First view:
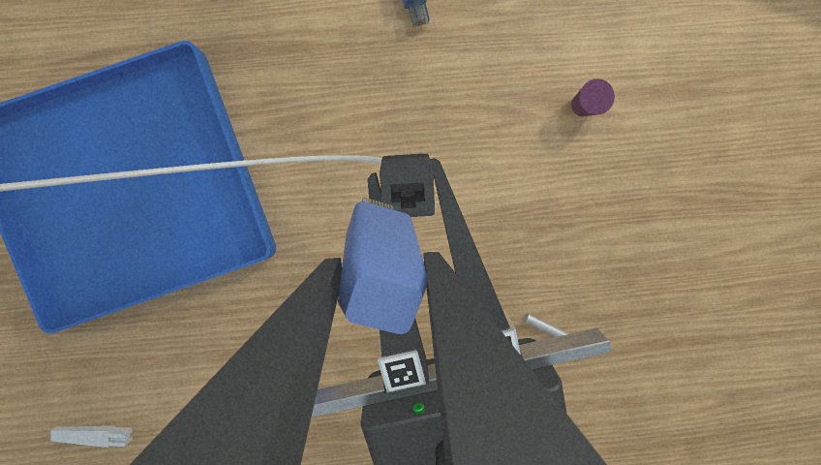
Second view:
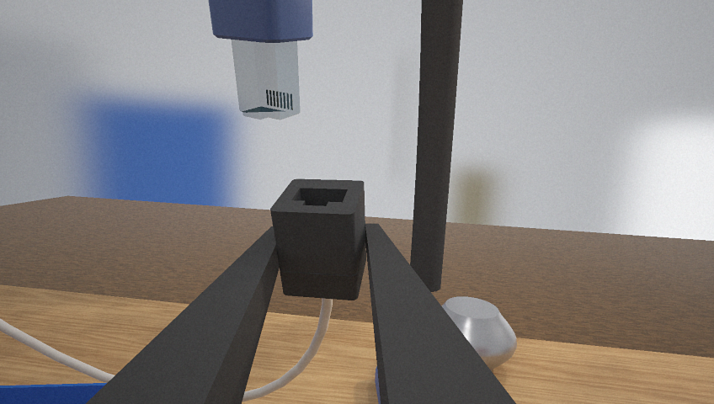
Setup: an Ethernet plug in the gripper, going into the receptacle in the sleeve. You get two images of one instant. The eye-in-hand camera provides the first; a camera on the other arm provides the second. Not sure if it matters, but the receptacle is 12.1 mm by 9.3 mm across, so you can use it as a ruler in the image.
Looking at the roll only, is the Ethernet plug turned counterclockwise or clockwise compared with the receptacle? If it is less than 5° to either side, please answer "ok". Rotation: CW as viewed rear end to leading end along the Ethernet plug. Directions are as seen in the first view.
clockwise
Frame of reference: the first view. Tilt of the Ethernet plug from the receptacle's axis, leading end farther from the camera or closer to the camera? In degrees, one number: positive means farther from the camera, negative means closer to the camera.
-1
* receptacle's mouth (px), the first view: (407, 193)
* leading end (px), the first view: (377, 211)
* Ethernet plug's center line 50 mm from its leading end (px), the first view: (382, 289)
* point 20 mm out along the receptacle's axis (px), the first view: (408, 210)
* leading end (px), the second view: (269, 112)
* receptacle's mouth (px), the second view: (320, 194)
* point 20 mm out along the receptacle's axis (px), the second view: (312, 110)
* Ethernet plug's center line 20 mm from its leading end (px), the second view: (261, 10)
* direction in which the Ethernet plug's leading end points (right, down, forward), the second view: [-0.03, 0.88, 0.47]
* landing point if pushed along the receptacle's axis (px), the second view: (280, 193)
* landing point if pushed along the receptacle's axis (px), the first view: (380, 194)
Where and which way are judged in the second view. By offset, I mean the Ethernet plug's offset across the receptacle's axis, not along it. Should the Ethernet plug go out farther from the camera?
No
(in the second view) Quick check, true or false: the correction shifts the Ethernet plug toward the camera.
True
